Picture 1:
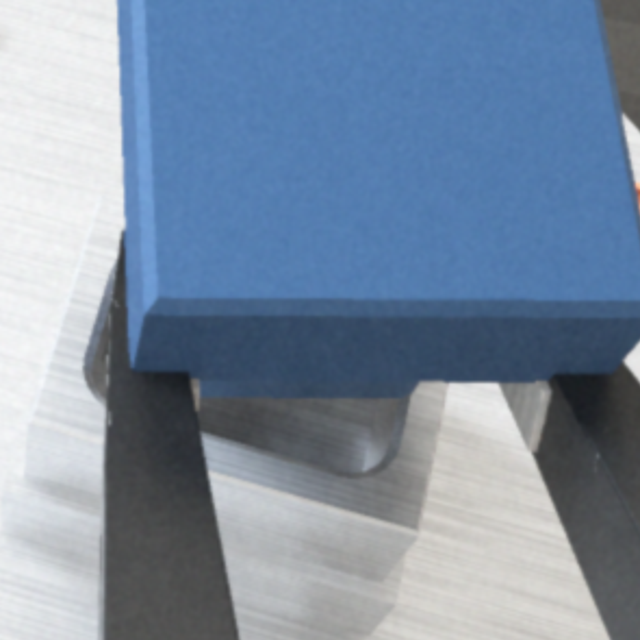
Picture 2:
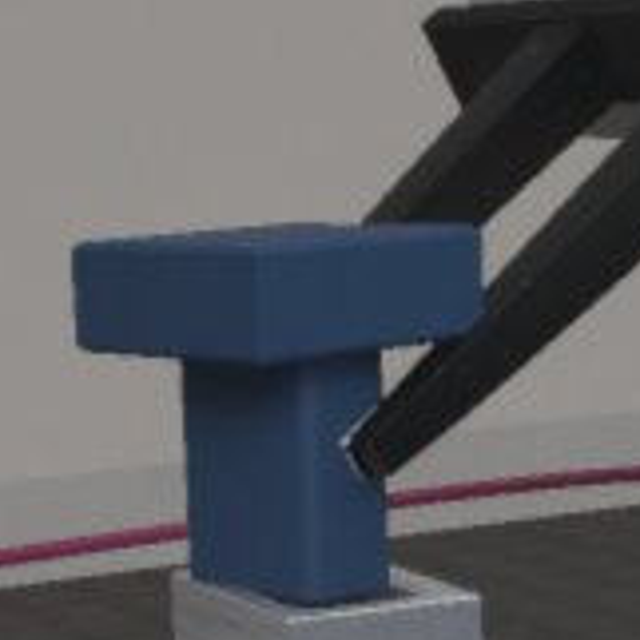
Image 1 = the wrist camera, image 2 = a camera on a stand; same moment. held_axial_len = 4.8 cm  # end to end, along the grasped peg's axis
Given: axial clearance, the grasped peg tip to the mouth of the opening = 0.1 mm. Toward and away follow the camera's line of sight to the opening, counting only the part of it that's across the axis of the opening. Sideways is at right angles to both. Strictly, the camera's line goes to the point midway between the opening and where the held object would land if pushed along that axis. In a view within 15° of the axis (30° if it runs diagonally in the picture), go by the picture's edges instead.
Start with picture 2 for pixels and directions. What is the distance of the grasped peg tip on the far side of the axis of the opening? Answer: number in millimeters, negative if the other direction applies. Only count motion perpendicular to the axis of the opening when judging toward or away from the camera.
0.8
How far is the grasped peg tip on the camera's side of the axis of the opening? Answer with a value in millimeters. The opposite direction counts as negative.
-0.8
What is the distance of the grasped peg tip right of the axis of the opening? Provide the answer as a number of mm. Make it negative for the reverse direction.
-4.3
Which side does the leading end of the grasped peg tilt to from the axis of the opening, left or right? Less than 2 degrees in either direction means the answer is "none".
none
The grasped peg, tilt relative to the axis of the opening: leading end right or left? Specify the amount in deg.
0 degrees
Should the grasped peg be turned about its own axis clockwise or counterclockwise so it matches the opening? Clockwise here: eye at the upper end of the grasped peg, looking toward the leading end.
Clockwise
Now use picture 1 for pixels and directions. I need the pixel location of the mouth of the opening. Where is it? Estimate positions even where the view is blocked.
x=251, y=356
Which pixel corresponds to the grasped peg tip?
x=282, y=331
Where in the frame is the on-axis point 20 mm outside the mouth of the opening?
x=282, y=273
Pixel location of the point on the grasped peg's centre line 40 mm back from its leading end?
x=359, y=139
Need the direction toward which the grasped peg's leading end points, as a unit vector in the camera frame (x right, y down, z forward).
[0.00, 0.44, 0.90]
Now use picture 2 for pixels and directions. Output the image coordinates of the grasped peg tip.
x=288, y=581
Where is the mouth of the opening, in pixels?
x=319, y=582
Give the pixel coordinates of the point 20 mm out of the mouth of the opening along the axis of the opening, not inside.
x=314, y=439
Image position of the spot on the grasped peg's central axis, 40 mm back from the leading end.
x=276, y=292
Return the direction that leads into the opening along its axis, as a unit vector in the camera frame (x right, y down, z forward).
[0.05, 0.98, 0.22]
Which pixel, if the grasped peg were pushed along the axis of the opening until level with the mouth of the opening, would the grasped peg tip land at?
x=288, y=582
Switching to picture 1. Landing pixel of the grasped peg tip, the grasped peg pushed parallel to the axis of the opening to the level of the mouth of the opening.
x=281, y=332
